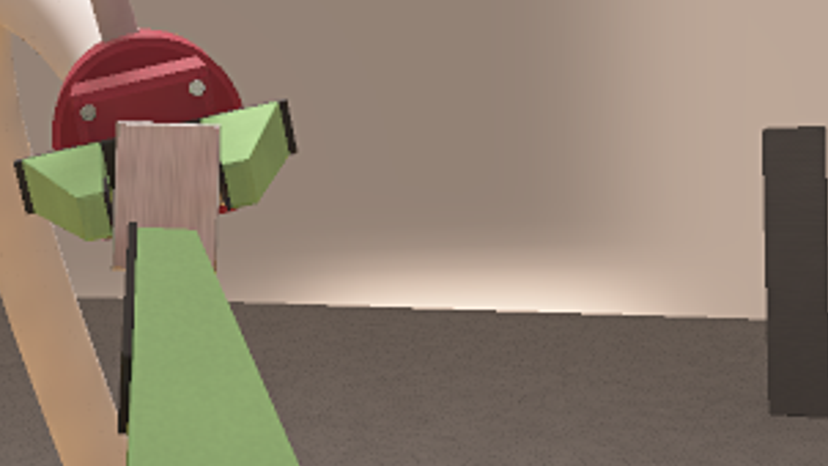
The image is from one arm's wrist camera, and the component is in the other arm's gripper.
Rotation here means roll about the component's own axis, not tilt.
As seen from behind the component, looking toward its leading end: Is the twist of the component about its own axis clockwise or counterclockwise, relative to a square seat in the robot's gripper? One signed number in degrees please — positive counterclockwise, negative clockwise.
15
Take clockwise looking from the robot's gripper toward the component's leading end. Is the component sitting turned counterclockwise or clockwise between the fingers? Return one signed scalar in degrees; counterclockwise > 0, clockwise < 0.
15
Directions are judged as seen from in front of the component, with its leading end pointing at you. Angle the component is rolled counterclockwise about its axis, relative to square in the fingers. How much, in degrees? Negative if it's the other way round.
-15
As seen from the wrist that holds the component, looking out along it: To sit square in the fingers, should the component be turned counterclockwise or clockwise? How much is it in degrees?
clockwise, 15°
